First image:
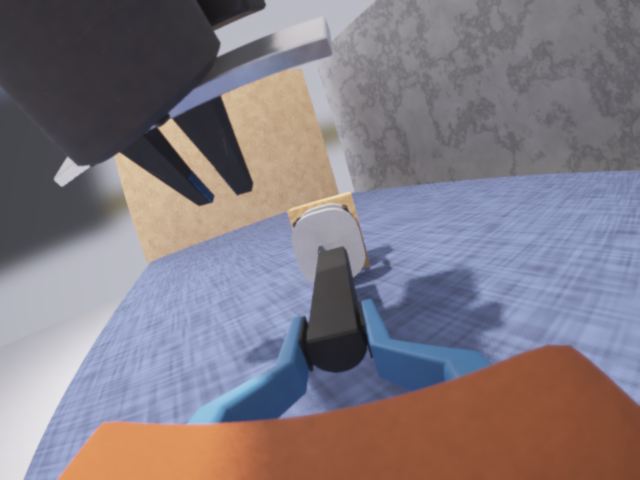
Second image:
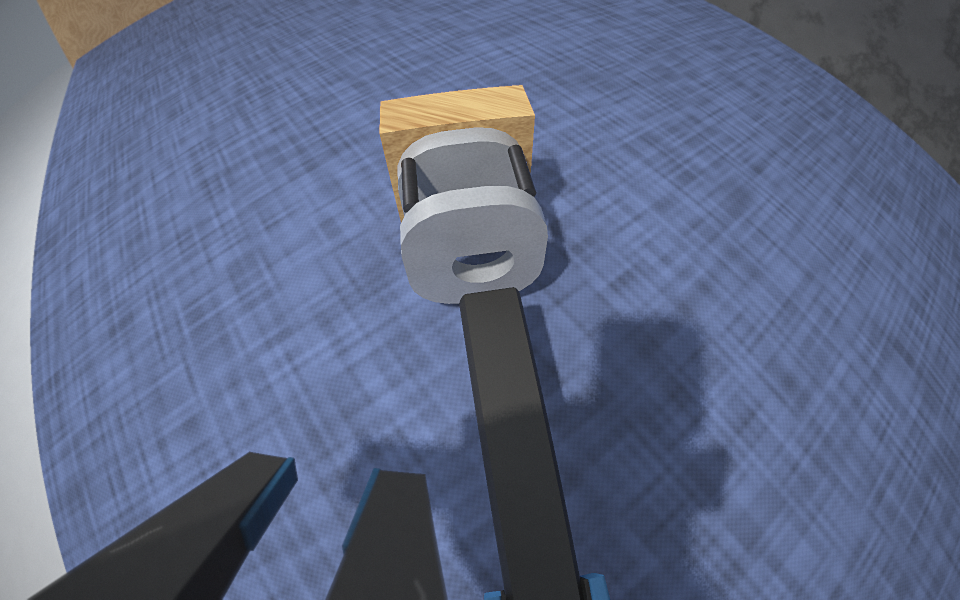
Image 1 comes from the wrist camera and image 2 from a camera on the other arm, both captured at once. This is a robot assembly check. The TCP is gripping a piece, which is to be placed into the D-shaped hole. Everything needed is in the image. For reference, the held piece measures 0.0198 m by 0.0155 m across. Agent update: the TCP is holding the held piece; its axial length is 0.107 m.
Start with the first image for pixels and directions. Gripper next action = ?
It's lined up and straight, so slide it straight in.
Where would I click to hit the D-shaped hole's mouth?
(333, 251)
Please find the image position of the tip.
(333, 257)
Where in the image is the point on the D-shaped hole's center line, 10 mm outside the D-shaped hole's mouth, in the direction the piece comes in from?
(333, 255)
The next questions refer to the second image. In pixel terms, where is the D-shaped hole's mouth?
(483, 265)
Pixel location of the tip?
(489, 298)
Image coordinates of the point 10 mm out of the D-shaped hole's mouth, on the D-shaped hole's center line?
(487, 289)
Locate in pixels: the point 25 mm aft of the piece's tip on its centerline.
(502, 369)
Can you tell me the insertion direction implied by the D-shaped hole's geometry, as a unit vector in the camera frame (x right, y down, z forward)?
[-0.14, -0.85, 0.51]
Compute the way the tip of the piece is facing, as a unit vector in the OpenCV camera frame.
[-0.15, -0.85, 0.51]
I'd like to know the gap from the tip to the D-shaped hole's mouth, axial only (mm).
13.4
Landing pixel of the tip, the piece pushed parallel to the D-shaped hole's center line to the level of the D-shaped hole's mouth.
(483, 264)
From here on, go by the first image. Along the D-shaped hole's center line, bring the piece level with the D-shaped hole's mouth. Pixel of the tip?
(332, 251)
